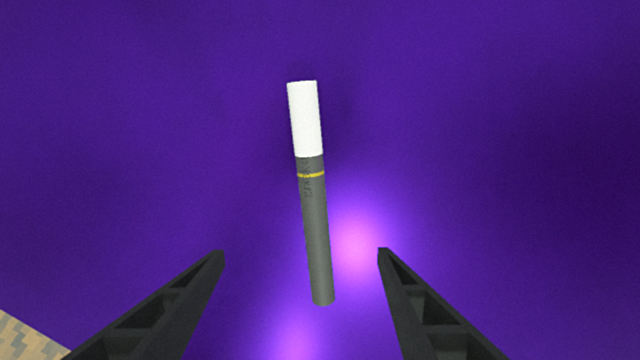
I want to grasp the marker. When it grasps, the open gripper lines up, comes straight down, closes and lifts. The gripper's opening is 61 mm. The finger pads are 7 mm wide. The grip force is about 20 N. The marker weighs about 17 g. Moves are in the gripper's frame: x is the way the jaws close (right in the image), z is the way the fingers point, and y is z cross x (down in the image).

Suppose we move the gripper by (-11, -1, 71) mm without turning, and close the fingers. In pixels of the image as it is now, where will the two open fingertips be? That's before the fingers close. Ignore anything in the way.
(242, 195) and (339, 194)

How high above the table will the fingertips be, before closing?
3 mm

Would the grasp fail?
No.
